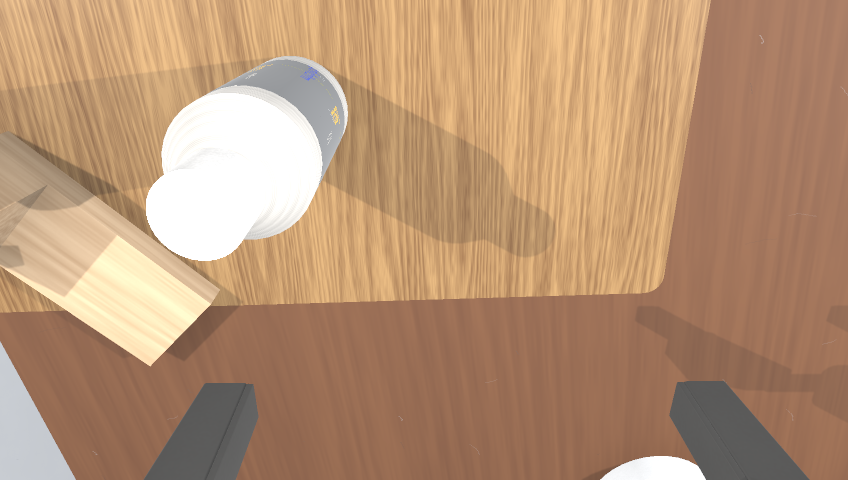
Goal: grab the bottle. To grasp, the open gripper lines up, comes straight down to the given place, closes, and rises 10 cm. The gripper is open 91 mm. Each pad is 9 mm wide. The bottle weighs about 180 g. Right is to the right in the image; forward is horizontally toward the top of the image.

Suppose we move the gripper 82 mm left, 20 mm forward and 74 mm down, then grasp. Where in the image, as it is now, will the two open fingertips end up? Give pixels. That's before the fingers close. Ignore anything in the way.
(53, 196) and (337, 195)

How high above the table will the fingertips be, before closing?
116 mm

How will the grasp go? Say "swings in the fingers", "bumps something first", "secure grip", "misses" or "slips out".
secure grip

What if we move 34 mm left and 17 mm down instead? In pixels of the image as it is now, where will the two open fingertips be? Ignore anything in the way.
(134, 354) and (506, 353)

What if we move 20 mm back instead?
(267, 469) and (656, 467)
